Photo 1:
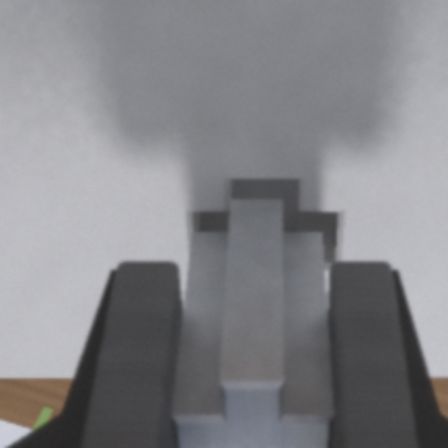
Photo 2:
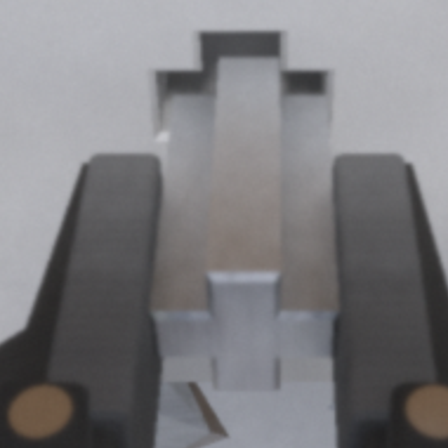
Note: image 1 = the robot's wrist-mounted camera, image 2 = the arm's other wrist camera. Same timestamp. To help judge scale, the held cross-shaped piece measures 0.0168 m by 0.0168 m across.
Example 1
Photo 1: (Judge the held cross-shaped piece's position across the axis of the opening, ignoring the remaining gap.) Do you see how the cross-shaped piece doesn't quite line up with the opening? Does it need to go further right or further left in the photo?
It needs to go further right.
